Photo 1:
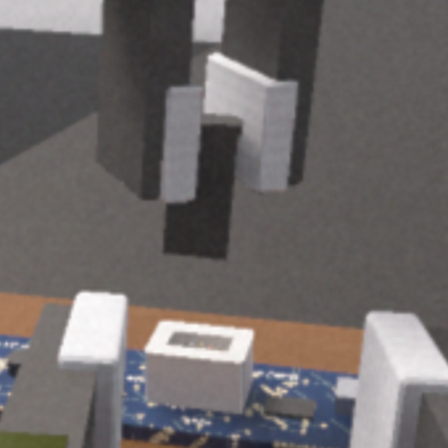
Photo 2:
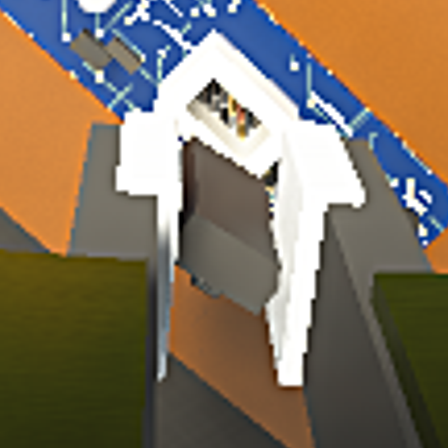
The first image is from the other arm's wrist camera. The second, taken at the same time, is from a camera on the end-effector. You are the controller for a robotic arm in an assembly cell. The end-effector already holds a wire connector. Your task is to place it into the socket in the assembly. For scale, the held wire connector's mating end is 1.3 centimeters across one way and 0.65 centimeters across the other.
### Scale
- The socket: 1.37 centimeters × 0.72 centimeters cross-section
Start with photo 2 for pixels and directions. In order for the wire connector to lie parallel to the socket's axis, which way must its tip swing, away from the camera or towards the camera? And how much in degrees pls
2.0° away

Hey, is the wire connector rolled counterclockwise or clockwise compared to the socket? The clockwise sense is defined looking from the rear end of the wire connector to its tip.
counterclockwise

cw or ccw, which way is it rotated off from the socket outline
ccw

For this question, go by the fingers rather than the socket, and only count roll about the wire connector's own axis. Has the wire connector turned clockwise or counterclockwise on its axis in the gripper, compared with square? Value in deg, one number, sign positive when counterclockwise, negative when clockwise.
-31.2
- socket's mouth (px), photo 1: [200, 340]
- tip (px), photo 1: [195, 251]
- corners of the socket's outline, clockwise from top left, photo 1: [173, 330], [234, 336], [228, 352], [165, 345]
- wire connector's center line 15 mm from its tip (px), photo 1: [201, 182]
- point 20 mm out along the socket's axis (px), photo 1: [200, 255]
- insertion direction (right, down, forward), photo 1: [0.01, 0.93, 0.37]
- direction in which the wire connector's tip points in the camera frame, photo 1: [-0.06, 0.93, 0.37]
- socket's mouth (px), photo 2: [228, 120]
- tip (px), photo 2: [215, 173]
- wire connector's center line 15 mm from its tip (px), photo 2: [221, 217]
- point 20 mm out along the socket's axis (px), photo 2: [228, 162]
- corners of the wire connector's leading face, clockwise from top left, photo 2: [192, 132], [265, 180], [238, 213], [165, 166]
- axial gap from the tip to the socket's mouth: 21.6 mm
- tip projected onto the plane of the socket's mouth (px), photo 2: [217, 126]
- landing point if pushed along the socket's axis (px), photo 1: [195, 345]

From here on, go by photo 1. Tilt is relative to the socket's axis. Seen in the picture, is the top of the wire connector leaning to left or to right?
right

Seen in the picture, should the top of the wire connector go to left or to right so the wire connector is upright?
left
